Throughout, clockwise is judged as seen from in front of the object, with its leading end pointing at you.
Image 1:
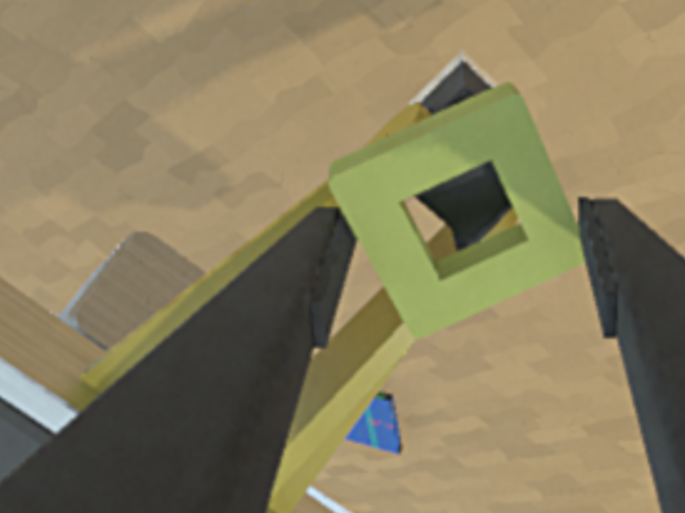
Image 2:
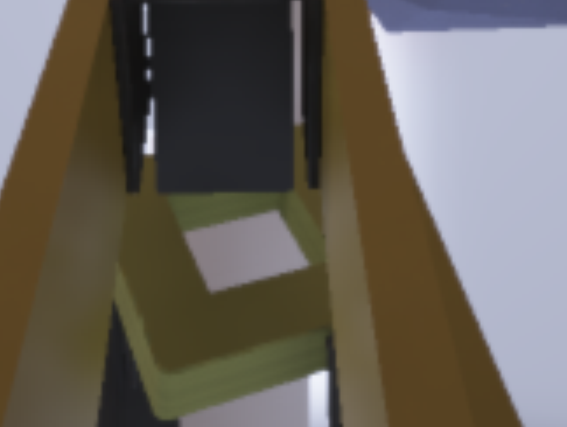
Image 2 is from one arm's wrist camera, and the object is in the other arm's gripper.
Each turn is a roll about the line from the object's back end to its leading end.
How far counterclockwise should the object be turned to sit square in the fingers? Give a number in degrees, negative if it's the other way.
21
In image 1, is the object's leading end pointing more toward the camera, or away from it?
away
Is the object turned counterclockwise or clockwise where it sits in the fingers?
clockwise
